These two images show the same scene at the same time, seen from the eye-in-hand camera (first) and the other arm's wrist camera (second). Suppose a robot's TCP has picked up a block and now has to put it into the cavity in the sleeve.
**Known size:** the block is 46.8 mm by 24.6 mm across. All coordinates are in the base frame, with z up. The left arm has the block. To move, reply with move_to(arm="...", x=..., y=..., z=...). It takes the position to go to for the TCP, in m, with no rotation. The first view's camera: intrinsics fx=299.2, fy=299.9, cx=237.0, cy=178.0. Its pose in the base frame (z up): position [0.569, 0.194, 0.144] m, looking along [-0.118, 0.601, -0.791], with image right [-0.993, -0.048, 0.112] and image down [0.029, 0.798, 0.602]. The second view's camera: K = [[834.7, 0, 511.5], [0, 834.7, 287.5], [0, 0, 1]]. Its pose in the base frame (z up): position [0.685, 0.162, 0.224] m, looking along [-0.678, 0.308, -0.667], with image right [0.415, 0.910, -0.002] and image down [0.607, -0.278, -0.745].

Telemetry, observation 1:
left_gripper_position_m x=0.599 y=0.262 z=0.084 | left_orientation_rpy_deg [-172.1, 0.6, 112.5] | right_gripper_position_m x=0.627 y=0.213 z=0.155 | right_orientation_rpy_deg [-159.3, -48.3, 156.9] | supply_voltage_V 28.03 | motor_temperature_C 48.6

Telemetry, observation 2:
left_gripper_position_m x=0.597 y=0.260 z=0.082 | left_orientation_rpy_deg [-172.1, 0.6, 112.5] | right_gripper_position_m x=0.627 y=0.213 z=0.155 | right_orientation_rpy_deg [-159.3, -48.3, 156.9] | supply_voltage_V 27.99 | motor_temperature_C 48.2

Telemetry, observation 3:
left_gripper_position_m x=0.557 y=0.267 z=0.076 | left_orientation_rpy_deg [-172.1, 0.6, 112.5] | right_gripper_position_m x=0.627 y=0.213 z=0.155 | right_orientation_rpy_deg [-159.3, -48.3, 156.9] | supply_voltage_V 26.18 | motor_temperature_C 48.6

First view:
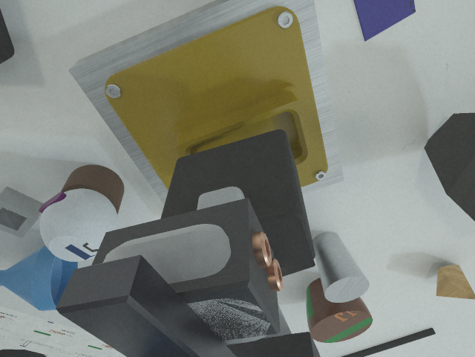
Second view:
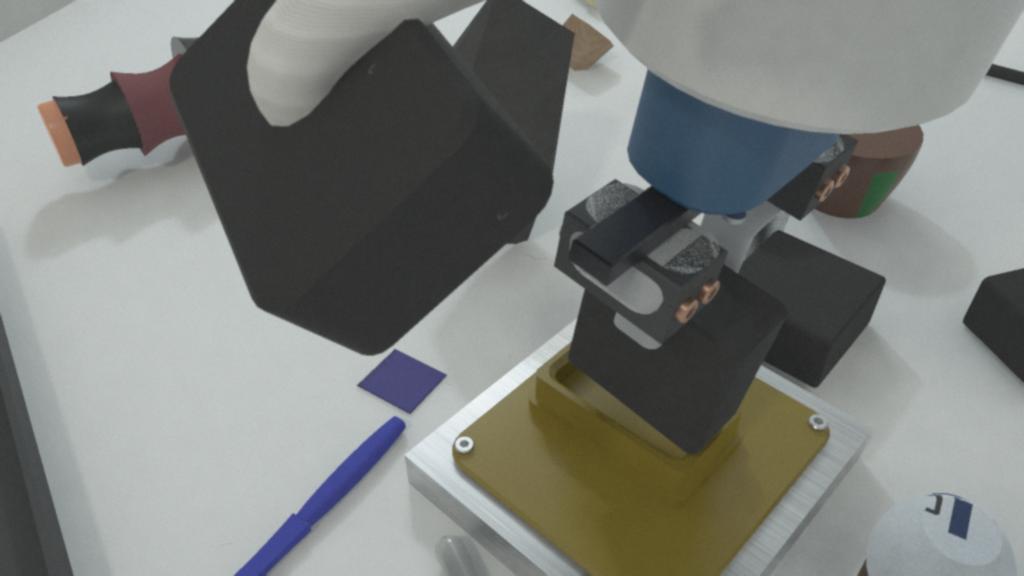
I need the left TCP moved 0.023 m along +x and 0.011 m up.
move_to(arm="left", x=0.580, y=0.267, z=0.087)
